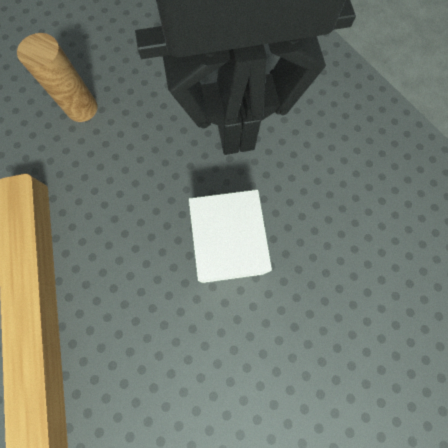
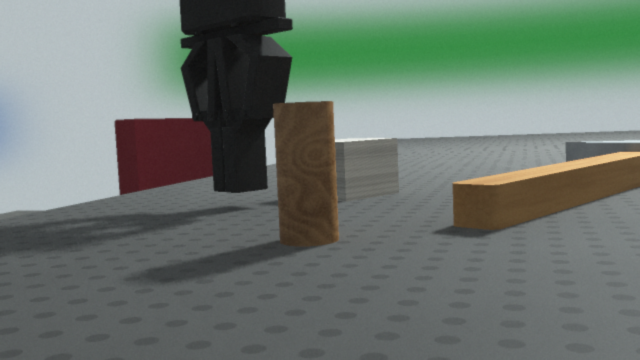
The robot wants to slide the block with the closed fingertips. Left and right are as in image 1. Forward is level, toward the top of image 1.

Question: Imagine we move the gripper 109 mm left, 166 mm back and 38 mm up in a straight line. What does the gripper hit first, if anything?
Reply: The block
